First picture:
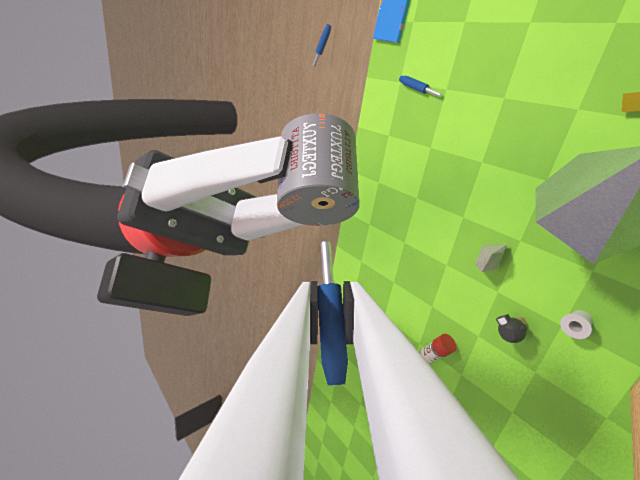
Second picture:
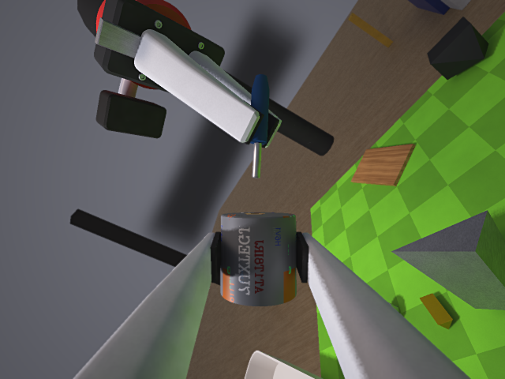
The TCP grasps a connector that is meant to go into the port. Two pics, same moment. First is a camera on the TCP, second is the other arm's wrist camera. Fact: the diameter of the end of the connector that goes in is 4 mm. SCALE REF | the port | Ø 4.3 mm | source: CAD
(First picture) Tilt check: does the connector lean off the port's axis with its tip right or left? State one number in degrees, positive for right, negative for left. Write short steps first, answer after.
Tip at (325, 242)
50 mm back along its center line: (336, 378)
If it were straight, that would be at (326, 378)
The difference has a component of 9.1 px right
At about 2.96 px/mm, that's 9.1 / 2.96 = 3.1 mm
Its tail end leans asin(3.1 / 50) = 4° that way, so its tip points left
=> -4
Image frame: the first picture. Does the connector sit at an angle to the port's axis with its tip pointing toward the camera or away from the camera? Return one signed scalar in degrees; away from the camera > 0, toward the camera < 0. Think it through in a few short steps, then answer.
If it were straight, the connector would be seen about 67° from end-on
It's seen about 68° from end-on
Its tail end leans 68 - 67 = 1° away from the camera, so its tip points toward the camera
=> -1
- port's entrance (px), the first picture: (323, 203)
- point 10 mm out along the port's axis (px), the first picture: (323, 224)
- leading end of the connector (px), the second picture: (256, 178)
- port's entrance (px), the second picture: (254, 213)
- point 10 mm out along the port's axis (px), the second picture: (254, 193)
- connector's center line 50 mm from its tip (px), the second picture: (261, 80)
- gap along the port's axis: 17.7 mm
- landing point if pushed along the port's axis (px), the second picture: (256, 213)
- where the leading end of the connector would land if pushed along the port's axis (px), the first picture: (325, 203)
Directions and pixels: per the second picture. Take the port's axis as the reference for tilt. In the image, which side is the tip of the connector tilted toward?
Left
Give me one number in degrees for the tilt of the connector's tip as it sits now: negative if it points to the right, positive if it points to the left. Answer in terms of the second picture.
+3°
